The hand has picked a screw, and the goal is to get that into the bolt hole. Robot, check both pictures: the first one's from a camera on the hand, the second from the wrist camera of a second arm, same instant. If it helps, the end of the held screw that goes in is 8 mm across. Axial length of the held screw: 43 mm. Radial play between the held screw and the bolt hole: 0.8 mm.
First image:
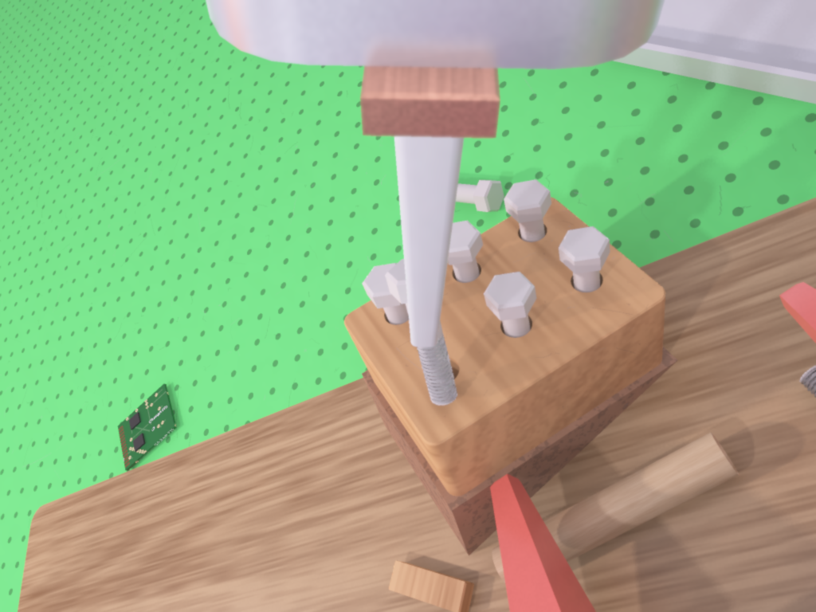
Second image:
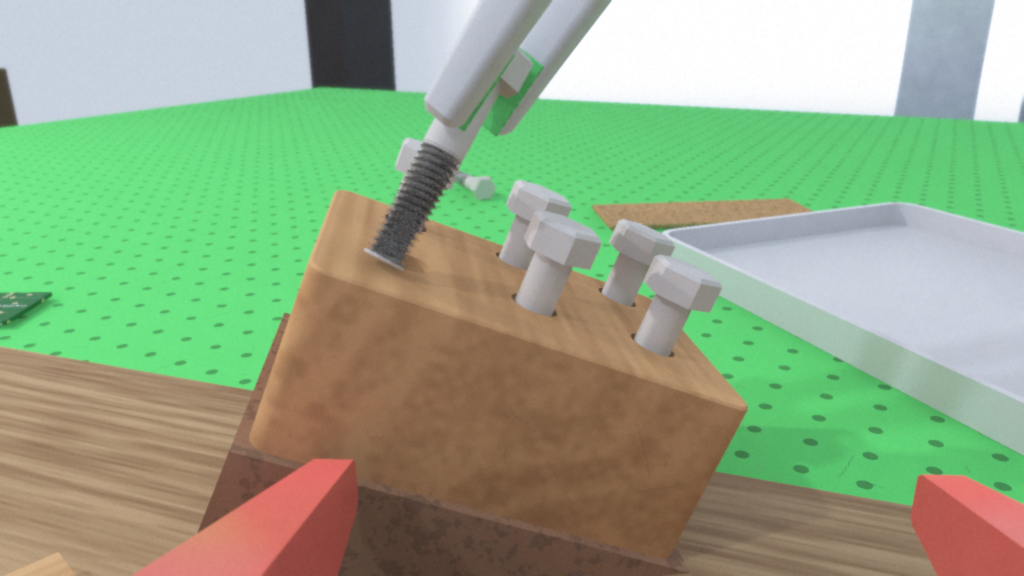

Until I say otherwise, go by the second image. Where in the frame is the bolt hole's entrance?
(406, 261)

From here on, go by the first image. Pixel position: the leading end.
(444, 396)

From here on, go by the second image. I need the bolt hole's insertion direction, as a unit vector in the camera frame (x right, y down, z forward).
[-0.37, 0.89, 0.26]

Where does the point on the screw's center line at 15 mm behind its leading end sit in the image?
(424, 185)

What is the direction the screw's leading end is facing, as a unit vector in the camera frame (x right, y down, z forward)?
[-0.47, 0.88, -0.03]

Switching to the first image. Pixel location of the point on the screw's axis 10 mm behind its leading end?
(437, 369)

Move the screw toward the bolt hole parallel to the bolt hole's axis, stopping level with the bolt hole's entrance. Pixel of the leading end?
(445, 399)

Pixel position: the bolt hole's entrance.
(443, 370)

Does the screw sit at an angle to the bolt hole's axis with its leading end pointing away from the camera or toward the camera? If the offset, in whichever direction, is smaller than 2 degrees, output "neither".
Toward

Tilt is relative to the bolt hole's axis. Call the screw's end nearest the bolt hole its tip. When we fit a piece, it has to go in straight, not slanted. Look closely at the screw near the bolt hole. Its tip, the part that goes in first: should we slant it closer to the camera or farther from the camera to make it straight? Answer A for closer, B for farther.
B

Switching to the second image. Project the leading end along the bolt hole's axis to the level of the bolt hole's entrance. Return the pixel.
(380, 267)

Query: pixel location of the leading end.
(383, 261)

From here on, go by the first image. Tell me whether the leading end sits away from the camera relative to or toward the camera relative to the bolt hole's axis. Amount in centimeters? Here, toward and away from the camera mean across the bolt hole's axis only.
0.9 cm toward

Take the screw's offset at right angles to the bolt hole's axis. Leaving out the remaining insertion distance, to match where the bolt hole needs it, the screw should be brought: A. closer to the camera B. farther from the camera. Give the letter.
B
